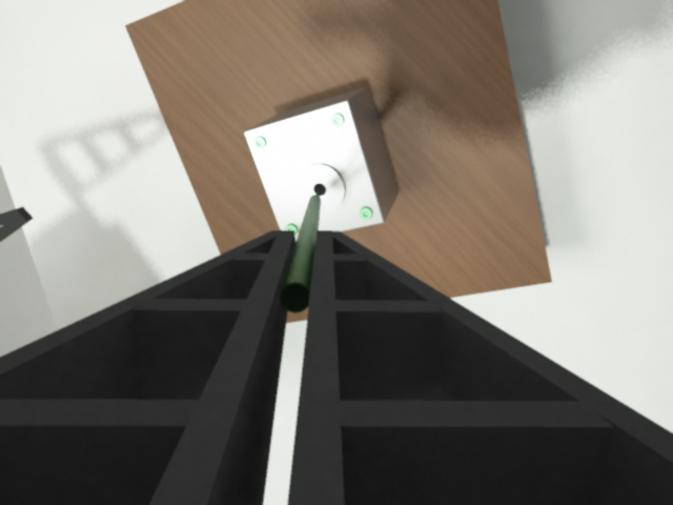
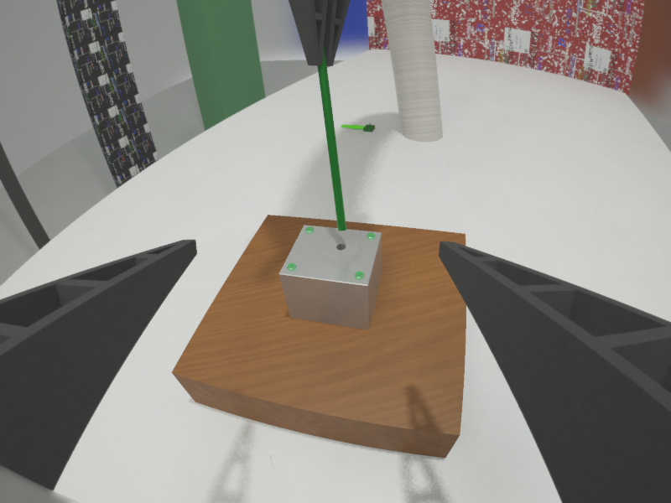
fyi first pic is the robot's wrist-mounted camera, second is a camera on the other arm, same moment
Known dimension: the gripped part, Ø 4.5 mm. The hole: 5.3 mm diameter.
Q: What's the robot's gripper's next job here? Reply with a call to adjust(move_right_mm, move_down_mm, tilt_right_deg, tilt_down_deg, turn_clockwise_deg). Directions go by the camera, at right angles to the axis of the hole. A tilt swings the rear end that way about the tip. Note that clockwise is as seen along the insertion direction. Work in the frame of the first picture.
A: adjust(-1.5, -0.6, -15, 13, 0)
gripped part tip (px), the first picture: (315, 200)
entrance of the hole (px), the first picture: (319, 189)
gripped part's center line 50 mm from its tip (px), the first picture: (311, 221)
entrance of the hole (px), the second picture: (341, 246)
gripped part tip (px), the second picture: (342, 229)
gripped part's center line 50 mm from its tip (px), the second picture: (330, 134)
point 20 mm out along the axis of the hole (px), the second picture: (338, 217)
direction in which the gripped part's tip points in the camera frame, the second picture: [0.12, 0.92, 0.37]
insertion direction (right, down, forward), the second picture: [0.07, 0.74, 0.67]
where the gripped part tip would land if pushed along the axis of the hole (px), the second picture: (343, 245)
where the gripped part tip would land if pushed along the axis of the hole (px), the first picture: (323, 191)
